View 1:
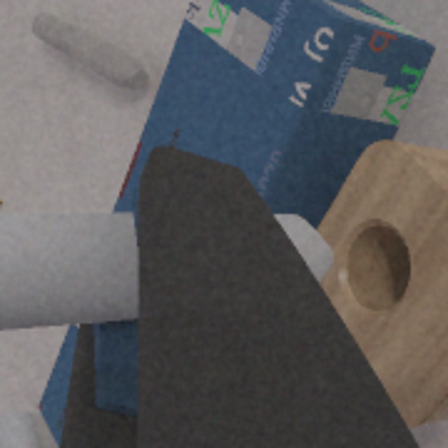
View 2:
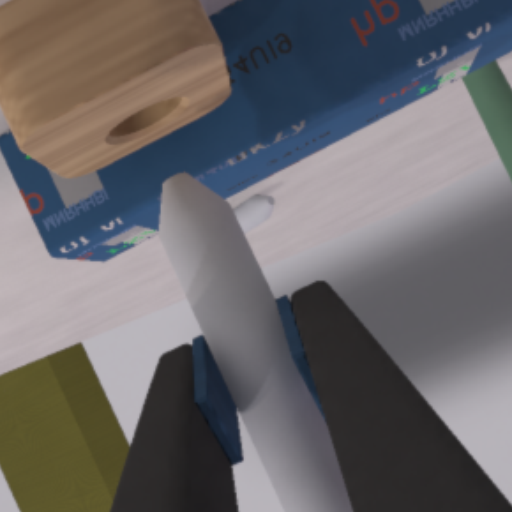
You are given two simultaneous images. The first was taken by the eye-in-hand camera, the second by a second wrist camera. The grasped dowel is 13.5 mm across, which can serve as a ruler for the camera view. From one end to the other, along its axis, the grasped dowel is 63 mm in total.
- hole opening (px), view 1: (373, 268)
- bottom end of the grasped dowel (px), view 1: (322, 257)
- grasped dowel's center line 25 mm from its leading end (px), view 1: (205, 262)
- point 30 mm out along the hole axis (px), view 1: (236, 267)
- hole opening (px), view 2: (147, 121)
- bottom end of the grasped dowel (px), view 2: (174, 179)
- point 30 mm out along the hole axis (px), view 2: (223, 277)
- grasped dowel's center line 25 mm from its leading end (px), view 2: (235, 308)
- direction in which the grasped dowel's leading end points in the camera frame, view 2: [-0.40, -0.90, 0.16]
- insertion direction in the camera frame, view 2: [-0.43, -0.90, 0.08]
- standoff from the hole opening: 11 mm
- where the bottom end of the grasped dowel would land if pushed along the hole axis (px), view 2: (148, 124)
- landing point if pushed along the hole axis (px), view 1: (366, 258)

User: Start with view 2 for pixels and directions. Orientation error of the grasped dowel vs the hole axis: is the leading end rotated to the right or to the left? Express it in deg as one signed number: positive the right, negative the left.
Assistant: 1

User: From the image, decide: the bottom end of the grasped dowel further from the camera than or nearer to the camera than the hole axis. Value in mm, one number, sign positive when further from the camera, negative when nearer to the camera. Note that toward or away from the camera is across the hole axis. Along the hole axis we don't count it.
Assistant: 2

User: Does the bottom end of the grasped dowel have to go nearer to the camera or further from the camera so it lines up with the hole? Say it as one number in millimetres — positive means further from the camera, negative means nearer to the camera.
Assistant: -2

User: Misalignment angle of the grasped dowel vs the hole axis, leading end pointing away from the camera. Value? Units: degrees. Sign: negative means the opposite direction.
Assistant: 5

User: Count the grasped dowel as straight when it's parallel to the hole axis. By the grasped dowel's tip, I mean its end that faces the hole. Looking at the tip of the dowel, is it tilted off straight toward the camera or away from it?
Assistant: Away

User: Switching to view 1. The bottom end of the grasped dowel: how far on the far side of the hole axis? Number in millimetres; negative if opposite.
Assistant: 2

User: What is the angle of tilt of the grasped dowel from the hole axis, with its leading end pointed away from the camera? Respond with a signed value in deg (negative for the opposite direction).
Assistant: 4

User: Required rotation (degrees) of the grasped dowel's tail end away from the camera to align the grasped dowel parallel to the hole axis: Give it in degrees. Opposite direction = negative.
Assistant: 4
